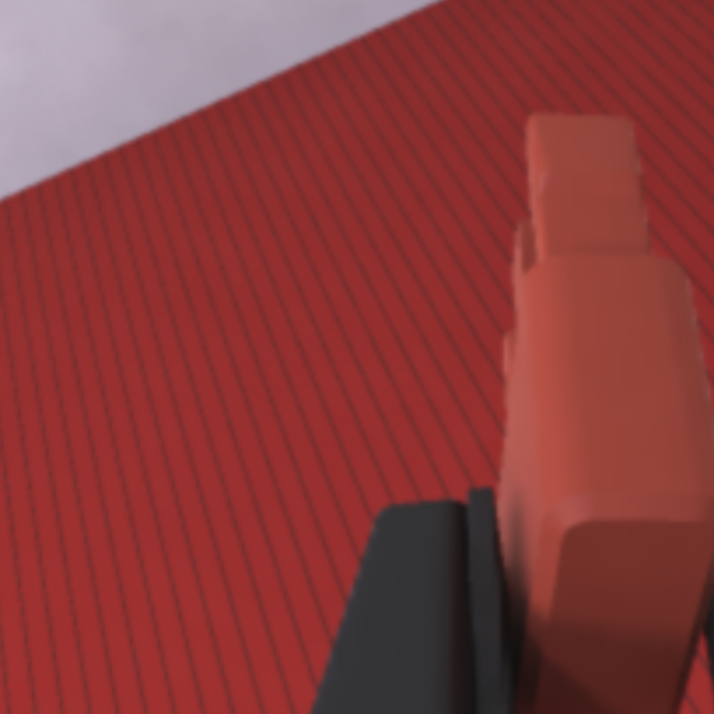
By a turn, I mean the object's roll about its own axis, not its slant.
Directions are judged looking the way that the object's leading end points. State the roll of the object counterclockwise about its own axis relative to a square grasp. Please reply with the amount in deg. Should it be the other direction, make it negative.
-9.3
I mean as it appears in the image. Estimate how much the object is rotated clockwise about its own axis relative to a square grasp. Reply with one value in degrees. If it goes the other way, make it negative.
9.3
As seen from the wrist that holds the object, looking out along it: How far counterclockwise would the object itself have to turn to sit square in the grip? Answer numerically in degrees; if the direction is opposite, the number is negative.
9.3
